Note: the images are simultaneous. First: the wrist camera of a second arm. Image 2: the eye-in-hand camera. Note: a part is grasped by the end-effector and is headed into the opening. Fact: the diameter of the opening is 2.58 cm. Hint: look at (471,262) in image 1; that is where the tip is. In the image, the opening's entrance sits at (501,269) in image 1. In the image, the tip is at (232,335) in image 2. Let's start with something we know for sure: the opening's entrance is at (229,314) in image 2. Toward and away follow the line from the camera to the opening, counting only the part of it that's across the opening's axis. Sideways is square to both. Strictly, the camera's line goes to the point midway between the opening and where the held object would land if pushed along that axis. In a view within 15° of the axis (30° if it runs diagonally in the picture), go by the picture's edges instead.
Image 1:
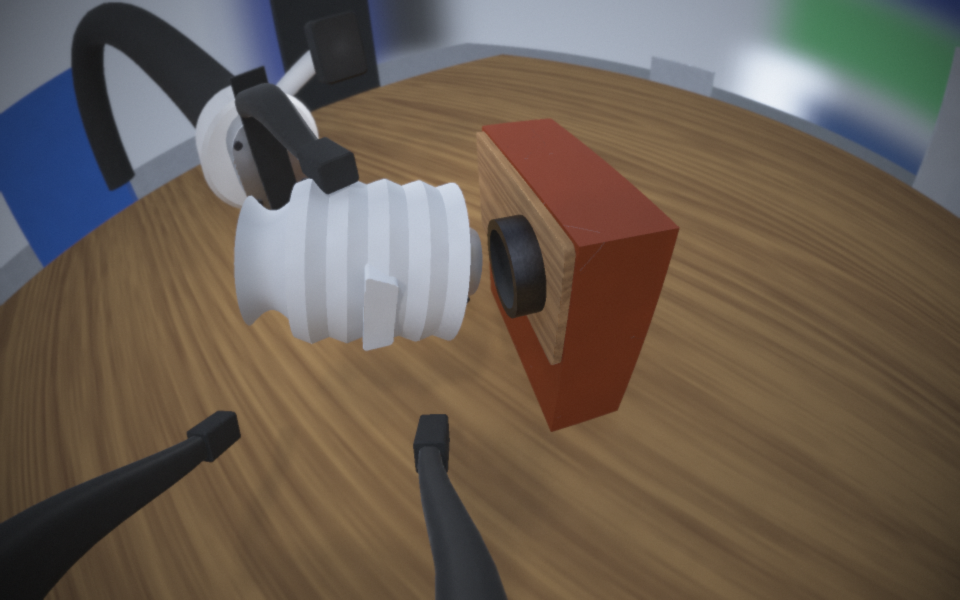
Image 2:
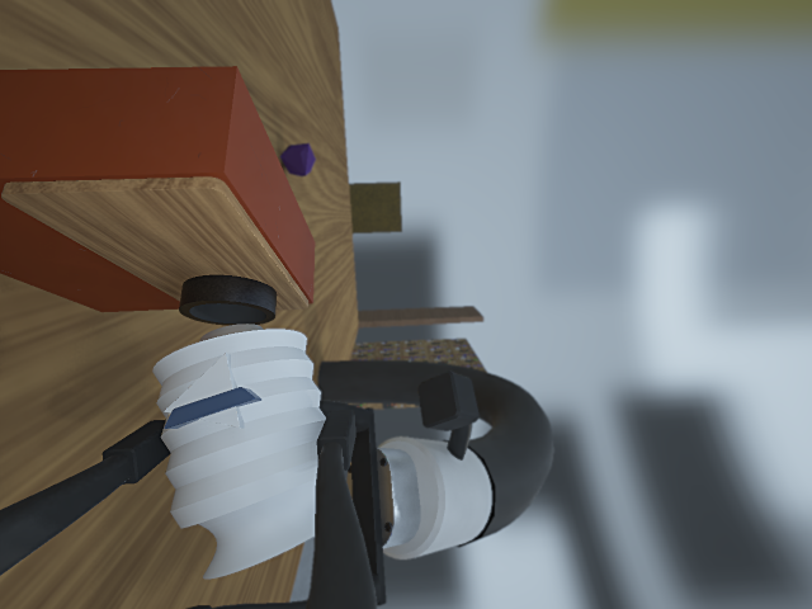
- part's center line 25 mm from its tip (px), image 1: (392,260)
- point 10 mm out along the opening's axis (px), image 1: (470,275)
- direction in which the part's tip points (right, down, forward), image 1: [0.95, -0.01, 0.33]
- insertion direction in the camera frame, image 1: [0.97, -0.22, 0.15]
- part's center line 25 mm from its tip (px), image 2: (246,404)
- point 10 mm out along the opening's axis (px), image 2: (226,341)
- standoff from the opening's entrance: 9 mm
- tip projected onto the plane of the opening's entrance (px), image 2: (234,312)
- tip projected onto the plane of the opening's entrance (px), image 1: (498,256)
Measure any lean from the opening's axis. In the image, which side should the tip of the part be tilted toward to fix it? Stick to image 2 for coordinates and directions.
Right
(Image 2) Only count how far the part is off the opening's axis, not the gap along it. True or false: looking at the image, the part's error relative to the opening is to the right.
True
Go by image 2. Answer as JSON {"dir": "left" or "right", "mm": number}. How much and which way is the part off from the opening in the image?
{"dir": "right", "mm": 2}
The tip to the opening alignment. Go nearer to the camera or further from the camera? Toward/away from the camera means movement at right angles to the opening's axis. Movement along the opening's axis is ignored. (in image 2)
further
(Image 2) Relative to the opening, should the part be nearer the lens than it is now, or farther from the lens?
Farther
